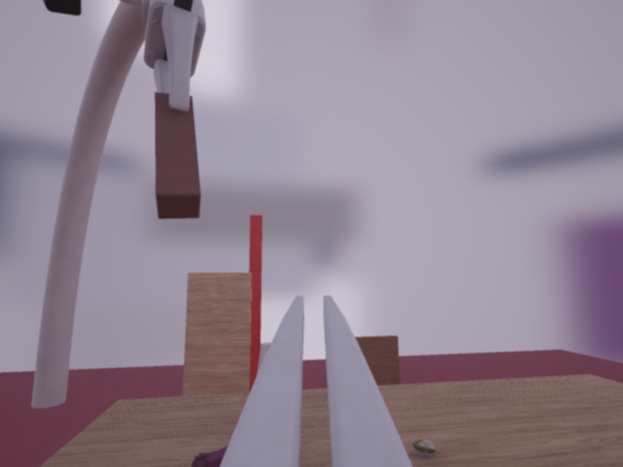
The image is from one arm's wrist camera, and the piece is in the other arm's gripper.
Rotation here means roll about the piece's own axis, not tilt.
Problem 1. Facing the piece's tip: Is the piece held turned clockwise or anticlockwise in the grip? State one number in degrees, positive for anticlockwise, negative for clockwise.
11
